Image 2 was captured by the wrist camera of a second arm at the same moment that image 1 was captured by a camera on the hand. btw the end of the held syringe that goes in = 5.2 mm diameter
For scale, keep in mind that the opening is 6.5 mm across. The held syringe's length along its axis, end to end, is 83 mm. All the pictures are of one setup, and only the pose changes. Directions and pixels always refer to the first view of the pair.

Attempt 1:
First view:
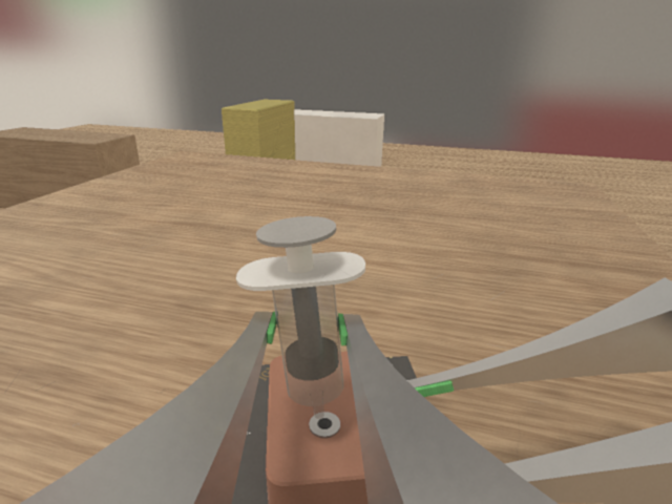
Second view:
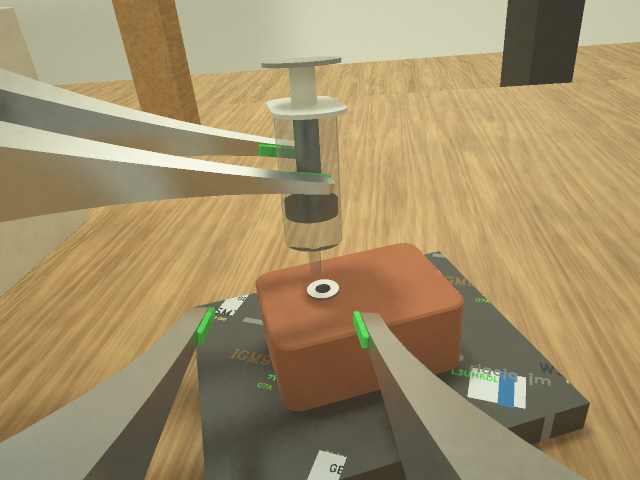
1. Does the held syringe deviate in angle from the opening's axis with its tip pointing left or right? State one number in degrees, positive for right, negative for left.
+6
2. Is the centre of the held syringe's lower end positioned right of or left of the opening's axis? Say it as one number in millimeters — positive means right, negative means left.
-2.4
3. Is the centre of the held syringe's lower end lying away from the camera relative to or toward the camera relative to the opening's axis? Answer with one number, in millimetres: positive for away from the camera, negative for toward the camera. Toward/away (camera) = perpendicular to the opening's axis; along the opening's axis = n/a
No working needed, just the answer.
-1.9
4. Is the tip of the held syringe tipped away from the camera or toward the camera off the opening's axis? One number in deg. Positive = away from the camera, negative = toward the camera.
-3
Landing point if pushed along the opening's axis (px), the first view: (319, 427)

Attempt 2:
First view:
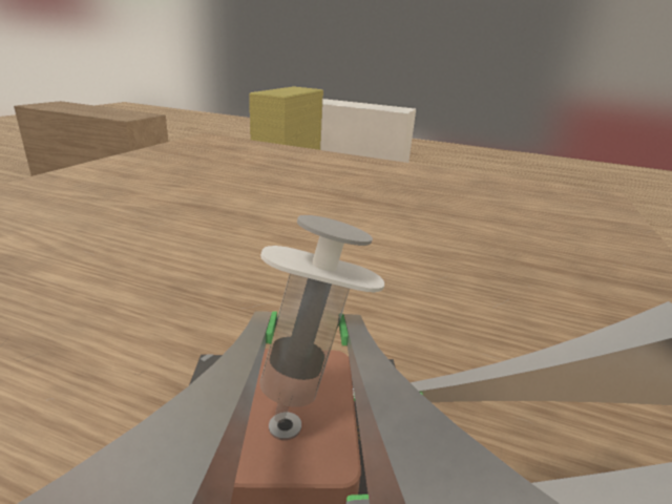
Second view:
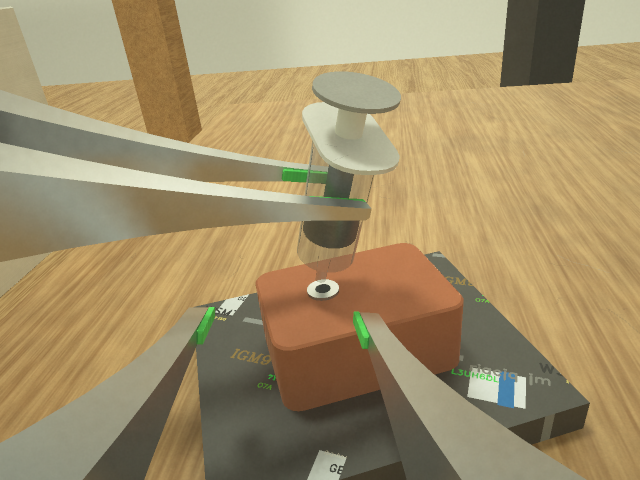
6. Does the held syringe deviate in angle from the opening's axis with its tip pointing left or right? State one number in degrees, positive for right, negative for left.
-14
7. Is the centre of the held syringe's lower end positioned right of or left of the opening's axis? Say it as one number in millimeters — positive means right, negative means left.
-2.5
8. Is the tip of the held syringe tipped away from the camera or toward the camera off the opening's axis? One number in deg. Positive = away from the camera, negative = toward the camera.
-9
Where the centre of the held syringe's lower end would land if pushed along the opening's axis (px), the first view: (279, 424)

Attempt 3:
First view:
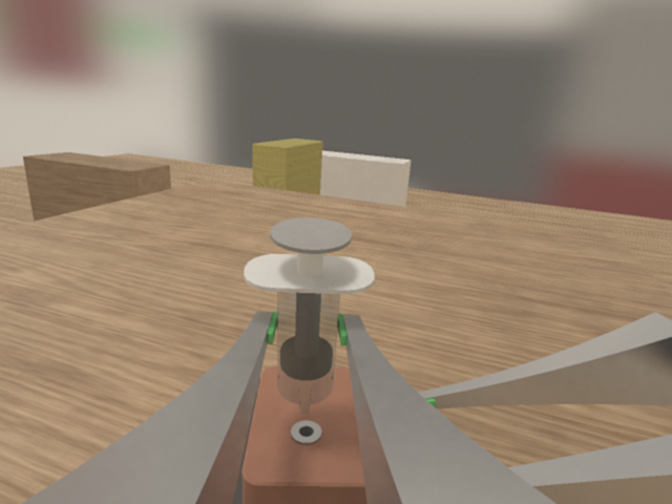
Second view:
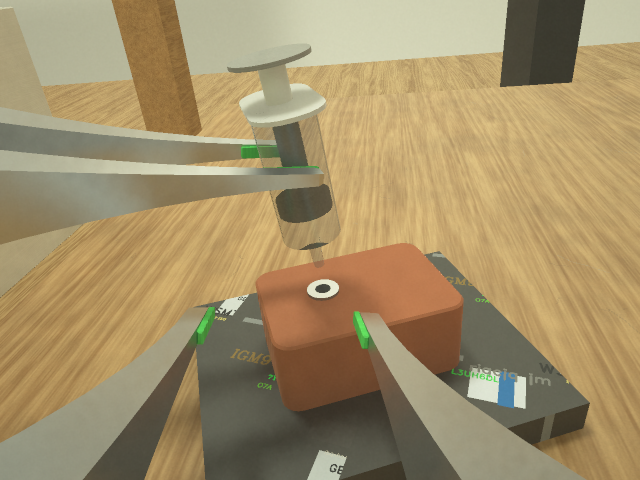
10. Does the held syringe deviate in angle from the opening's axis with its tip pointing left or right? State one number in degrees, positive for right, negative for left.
0
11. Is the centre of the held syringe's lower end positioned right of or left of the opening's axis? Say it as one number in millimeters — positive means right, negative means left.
-1.3
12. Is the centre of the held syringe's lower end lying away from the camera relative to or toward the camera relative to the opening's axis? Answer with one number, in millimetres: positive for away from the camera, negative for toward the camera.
-0.2
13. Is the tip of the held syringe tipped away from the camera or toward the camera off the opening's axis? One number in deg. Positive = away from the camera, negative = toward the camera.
+6
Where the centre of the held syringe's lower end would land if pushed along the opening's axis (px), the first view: (303, 431)

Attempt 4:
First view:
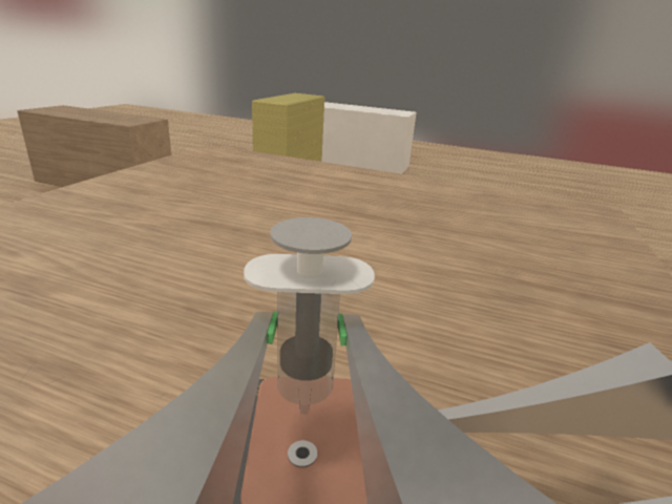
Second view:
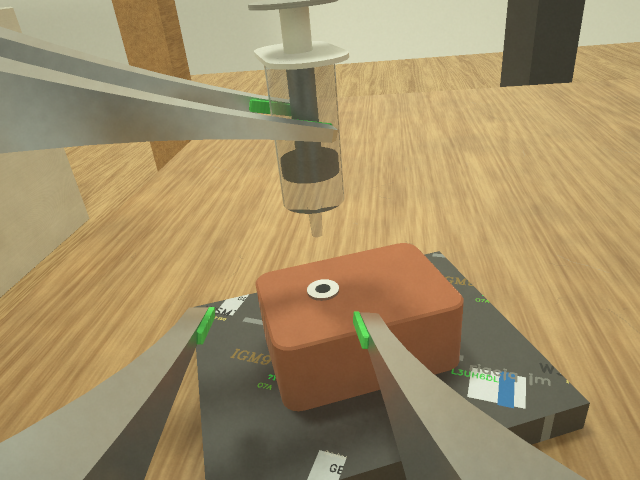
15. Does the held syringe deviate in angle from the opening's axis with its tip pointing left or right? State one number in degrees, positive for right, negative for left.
0
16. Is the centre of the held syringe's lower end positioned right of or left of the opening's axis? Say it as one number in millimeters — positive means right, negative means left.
0.0
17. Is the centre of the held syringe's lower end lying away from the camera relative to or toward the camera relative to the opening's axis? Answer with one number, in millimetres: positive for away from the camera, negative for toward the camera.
0.0
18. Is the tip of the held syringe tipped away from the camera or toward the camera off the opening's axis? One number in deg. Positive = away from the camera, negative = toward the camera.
0
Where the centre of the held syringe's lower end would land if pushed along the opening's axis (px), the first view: (302, 452)

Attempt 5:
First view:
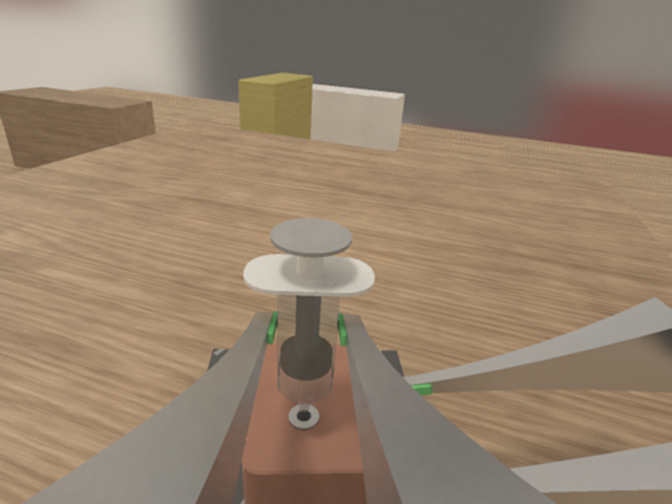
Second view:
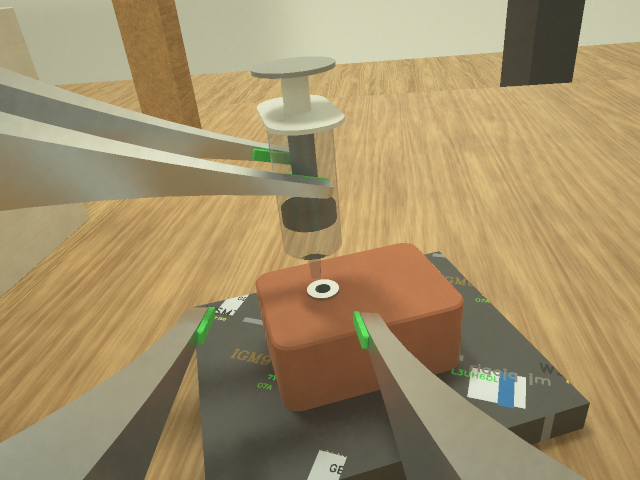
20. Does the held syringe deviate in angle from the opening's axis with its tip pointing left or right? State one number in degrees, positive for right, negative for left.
0
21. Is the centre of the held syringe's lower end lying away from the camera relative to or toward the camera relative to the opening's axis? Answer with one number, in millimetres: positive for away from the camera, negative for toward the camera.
-2.2
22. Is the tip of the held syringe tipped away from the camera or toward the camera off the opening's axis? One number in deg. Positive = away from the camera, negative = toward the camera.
0
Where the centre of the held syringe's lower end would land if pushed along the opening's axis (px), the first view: (303, 419)

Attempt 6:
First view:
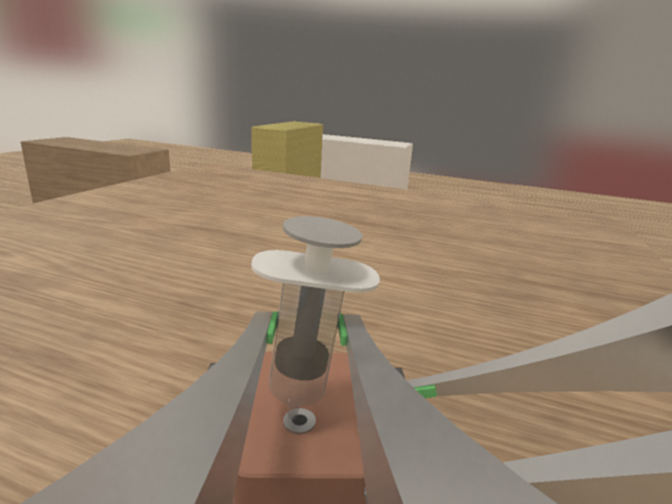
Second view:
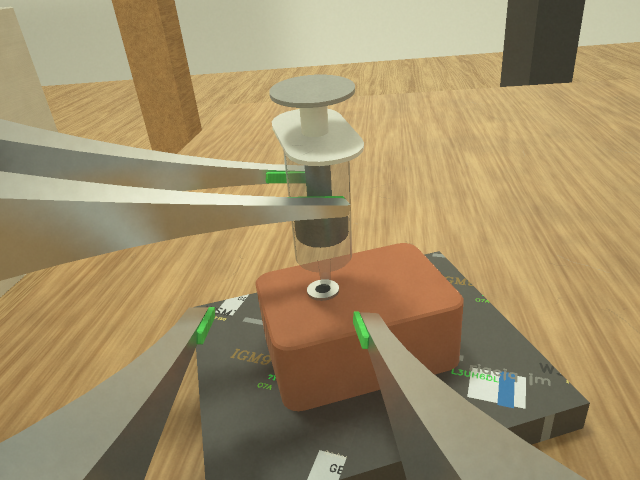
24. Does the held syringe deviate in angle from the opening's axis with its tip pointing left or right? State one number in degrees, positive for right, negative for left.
-6
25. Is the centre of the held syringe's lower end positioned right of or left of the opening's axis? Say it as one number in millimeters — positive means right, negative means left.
-3.1
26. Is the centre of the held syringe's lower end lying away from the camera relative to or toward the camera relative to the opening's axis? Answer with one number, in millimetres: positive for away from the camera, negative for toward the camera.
+2.2
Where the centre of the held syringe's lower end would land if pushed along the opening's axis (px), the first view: (292, 416)
